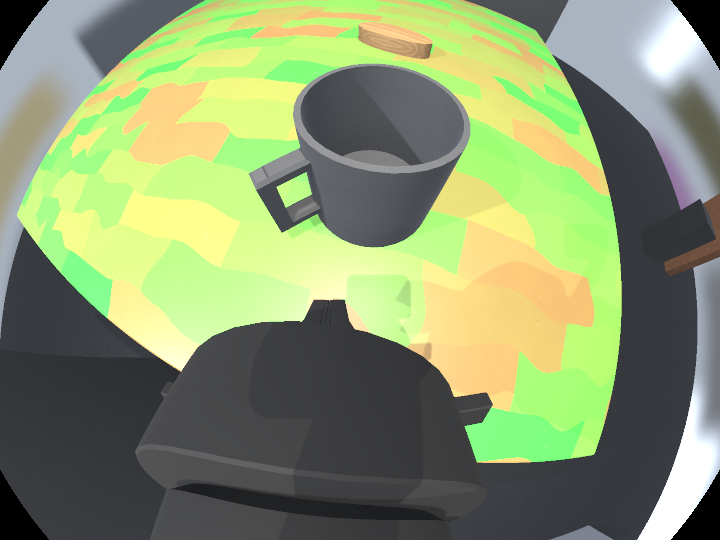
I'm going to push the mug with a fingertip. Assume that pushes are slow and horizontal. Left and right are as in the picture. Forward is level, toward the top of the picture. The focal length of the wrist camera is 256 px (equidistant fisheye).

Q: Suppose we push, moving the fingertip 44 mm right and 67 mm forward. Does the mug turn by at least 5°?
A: Yes

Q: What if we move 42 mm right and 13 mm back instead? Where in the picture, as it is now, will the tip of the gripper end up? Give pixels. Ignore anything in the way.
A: (421, 337)
